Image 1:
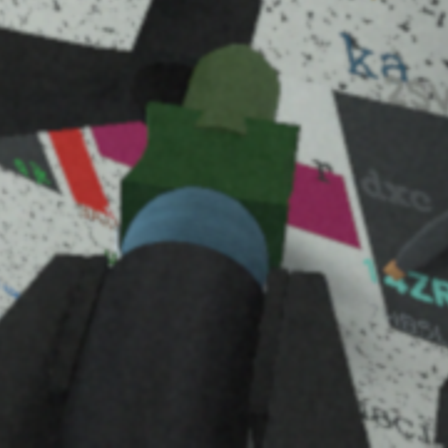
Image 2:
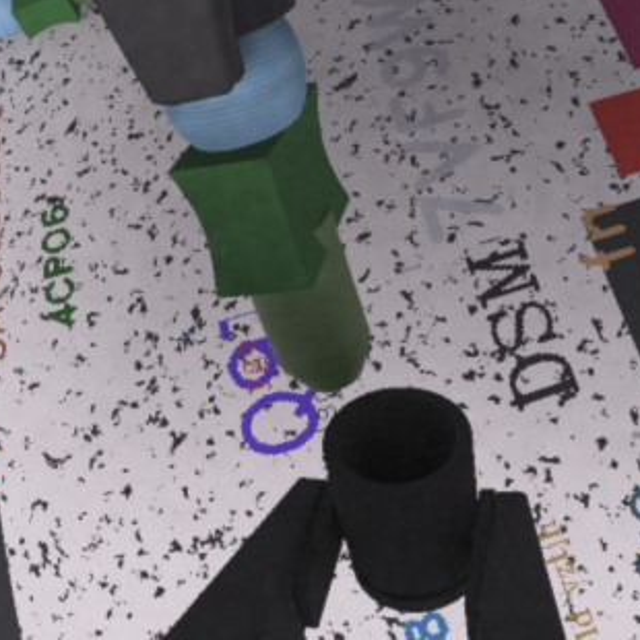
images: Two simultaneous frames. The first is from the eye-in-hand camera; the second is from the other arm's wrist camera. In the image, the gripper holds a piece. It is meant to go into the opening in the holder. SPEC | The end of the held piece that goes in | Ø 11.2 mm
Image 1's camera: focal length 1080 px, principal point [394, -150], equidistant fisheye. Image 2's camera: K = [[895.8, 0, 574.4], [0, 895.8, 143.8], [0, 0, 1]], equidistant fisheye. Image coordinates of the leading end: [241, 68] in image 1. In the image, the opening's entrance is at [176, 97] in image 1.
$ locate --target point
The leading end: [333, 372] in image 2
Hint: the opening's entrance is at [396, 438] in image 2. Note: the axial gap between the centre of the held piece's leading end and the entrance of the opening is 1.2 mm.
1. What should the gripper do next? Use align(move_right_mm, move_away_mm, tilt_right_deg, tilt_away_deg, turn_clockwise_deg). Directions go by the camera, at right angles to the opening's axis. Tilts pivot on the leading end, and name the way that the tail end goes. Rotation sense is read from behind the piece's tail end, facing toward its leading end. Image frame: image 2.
align(5.6, -10.8, 9, -5, 0)
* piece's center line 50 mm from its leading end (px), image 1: [171, 360]
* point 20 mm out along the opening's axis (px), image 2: [375, 291]
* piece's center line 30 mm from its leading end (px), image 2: [250, 137]
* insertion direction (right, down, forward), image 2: [-0.02, 0.88, 0.48]
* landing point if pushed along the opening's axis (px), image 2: [335, 379]
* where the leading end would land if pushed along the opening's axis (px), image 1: [242, 62]
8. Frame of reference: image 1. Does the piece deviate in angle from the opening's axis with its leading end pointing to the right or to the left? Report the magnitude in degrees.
0°
